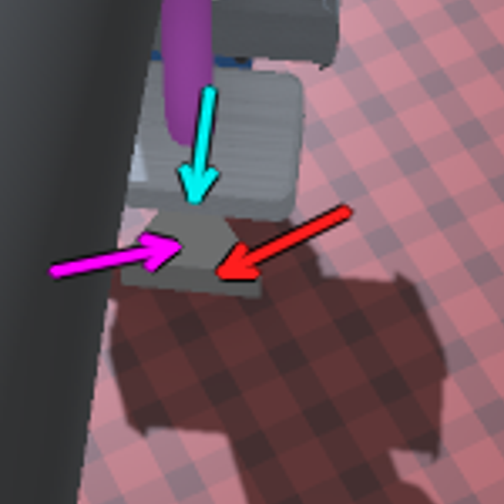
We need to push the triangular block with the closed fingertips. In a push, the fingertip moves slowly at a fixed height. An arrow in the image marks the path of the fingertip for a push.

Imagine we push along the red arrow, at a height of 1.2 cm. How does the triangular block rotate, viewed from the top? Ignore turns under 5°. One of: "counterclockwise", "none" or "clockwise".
clockwise
